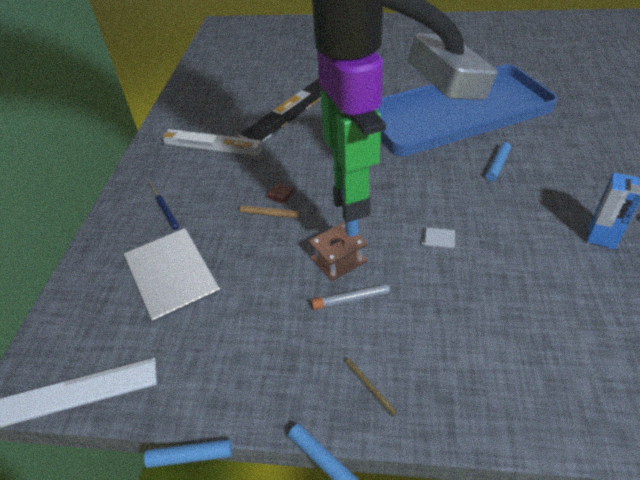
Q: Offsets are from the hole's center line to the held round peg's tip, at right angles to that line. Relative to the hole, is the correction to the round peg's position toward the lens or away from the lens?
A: Toward the lens
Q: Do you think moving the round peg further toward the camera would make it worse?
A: No
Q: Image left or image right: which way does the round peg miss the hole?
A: Image right
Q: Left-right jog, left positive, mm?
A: 14.5 mm
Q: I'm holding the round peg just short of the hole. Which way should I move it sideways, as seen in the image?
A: Left.
